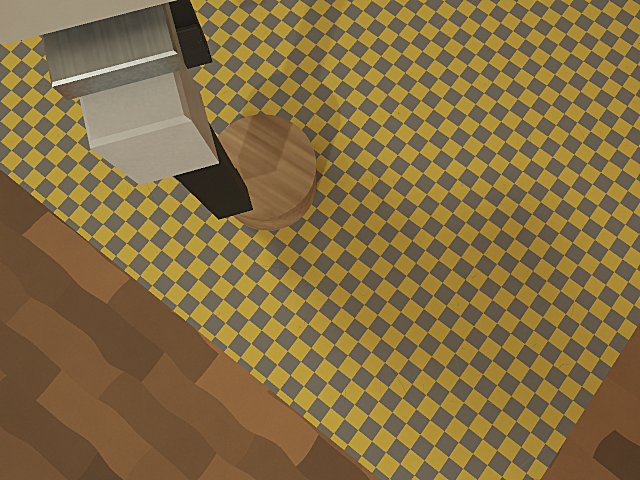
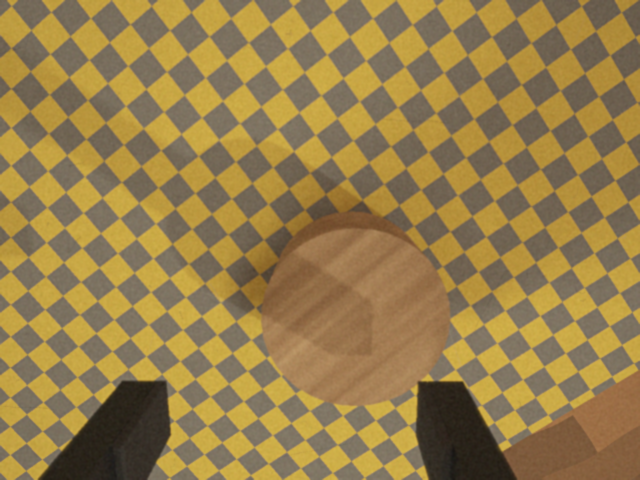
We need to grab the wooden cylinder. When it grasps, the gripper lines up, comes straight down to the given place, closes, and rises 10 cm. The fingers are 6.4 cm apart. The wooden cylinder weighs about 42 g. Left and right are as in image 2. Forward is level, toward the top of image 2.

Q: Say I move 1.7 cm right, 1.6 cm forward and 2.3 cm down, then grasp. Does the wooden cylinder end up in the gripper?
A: Yes
